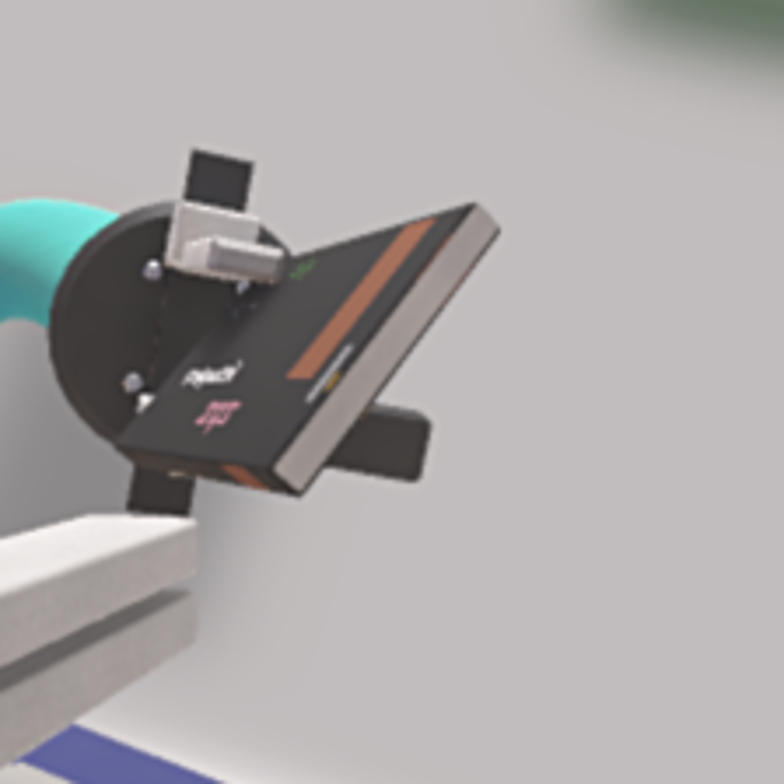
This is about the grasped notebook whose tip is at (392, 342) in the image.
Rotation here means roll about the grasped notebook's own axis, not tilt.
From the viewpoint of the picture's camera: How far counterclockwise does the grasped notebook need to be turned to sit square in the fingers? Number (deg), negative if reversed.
32
